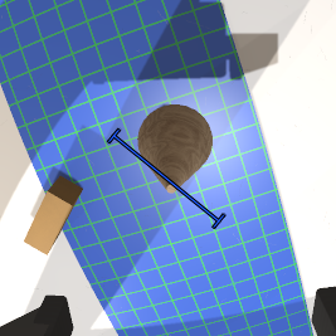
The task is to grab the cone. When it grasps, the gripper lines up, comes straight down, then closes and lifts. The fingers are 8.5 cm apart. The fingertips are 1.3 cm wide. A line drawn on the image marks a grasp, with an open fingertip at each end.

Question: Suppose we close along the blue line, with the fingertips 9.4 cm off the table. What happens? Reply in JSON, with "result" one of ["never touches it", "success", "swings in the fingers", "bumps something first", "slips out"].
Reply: {"result": "success"}
